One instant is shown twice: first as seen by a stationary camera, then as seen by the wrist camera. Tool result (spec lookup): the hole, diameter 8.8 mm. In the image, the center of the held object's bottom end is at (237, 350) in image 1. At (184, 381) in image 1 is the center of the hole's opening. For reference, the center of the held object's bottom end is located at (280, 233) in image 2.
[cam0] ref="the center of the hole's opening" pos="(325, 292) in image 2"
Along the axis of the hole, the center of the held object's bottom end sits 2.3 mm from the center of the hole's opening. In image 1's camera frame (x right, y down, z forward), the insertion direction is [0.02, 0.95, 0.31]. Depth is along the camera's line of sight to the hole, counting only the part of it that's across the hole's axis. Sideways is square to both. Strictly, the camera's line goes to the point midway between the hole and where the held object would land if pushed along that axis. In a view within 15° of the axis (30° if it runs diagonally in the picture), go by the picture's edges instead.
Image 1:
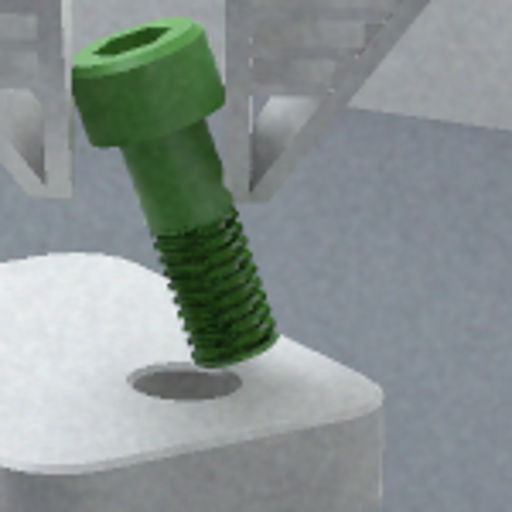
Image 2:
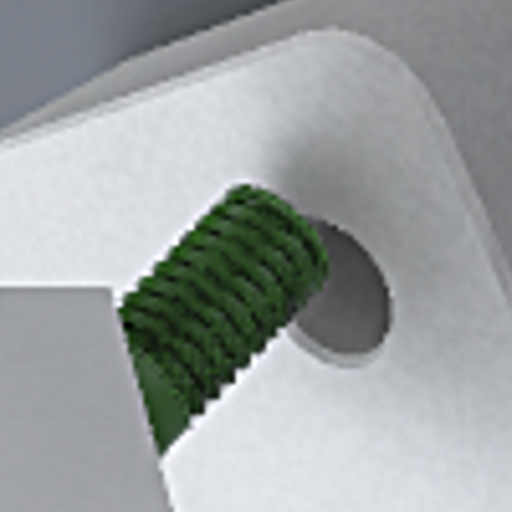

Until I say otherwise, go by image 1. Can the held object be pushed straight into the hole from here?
Not yet. Tilt the held object's tail end 19.4° right, pivoting on its leading end. Move the held object 4 mm left and 2 mm towards the camera. Then guide it straight in.
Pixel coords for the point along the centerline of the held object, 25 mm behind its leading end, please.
(145, 83)
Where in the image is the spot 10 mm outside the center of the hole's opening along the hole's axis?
(187, 270)
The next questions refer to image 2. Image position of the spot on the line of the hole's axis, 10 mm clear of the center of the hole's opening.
(216, 368)
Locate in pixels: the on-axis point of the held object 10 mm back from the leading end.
(168, 350)
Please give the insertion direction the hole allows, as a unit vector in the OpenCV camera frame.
[0.68, -0.45, 0.58]
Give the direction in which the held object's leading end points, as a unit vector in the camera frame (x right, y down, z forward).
[0.66, -0.68, 0.33]
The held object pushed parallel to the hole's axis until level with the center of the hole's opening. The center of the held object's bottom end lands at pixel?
(304, 217)
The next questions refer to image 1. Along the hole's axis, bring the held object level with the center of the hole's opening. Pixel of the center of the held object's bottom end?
(236, 375)
